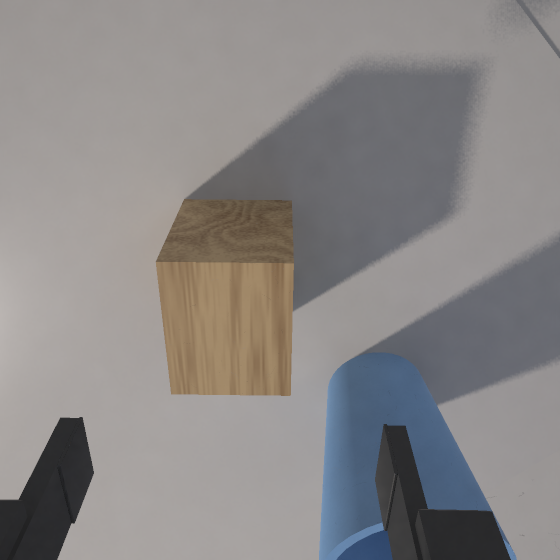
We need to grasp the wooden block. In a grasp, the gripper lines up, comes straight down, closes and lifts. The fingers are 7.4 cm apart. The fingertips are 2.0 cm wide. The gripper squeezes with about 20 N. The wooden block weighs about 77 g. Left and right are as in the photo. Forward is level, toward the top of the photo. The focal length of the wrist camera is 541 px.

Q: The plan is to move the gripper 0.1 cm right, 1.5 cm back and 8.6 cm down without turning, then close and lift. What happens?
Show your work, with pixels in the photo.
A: Open fingertips: (163, 313) and (345, 317)
Their height above the table: 2.1 cm
Way in: clear.
The fingers overlap it by 3.4 cm from their tips.
Width at the pads: 4.4 cm
Once gripped, the pads press on it head-on.
Weight: about 77 g
Center of mass: (234, 292), 1.5 cm horizontally from the middle of where it's gripped
The pads can hold that.
Answer: It's held firmly, and lifts cleanly.

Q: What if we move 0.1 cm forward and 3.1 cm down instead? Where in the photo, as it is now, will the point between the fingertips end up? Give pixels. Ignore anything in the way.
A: (242, 368)

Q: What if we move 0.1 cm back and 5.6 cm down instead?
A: (247, 328)

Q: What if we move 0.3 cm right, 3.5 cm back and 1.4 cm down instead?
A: (251, 497)

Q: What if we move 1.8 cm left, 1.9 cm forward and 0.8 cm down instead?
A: (161, 371)
